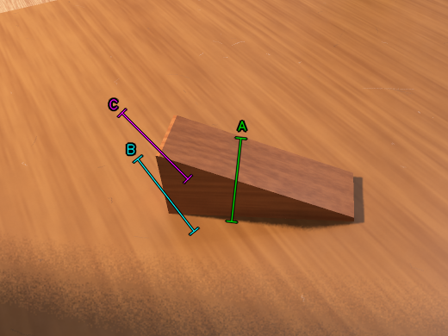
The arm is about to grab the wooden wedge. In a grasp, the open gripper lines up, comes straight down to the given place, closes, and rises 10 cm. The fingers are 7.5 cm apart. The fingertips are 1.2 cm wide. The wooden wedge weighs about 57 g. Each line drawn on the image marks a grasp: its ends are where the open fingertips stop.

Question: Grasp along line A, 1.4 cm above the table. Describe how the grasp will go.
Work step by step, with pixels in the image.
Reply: Open fingertips: (231, 221) and (240, 138)
Way in: clear.
The fingers overlap it by 1.8 cm from their tips.
Width at the pads: 4.0 cm
Once gripped, the pads press on it about 5° from head-on.
Weight: about 57 g
Center of mass: (236, 175), 0.0 cm horizontally from the middle of where it's gripped
The pads can hold that.
Answer: It's held firmly, and lifts cleanly.
